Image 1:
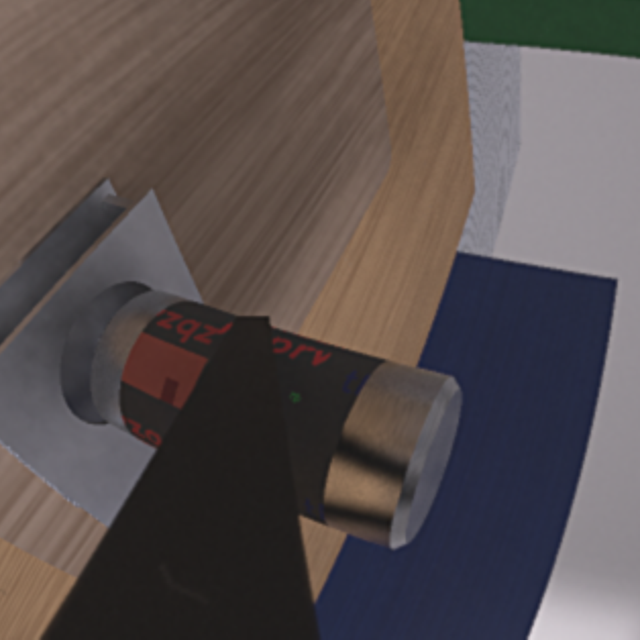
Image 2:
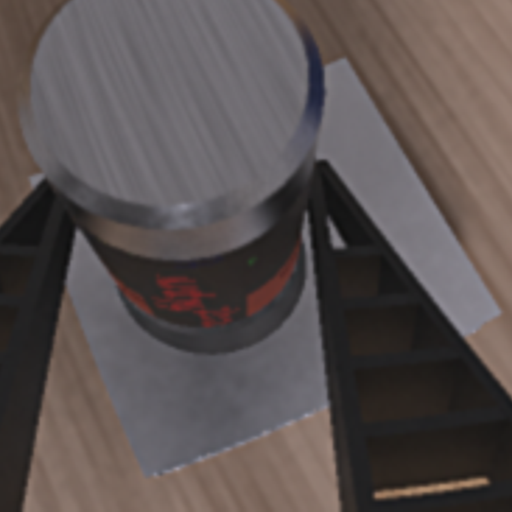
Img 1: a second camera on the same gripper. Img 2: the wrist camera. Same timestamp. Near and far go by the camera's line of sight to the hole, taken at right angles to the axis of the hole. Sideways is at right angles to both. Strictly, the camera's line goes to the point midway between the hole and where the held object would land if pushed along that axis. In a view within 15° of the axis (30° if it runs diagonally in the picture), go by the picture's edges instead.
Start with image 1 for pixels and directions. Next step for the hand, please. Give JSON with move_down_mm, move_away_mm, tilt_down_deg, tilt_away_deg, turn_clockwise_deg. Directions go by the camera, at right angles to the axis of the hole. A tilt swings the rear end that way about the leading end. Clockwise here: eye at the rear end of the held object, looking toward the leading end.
{"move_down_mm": 1.5, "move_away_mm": -0.4, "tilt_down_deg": 0, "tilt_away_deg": 0, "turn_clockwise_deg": 0}
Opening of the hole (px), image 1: (118, 355)
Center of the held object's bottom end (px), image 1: (138, 357)
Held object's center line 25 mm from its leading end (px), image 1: (223, 394)
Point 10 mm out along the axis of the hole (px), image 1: (149, 369)
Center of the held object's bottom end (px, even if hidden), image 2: (204, 249)
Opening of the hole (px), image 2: (209, 262)
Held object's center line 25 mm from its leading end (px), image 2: (195, 208)
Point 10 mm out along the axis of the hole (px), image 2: (206, 249)
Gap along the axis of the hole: 5.6 mm
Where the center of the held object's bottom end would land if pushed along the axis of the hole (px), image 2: (205, 256)
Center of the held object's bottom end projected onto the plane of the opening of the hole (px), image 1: (122, 350)
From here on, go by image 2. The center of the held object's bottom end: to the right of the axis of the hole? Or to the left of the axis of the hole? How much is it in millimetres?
0.5 mm left
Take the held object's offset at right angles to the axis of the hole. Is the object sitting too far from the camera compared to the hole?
Yes
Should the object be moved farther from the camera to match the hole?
No
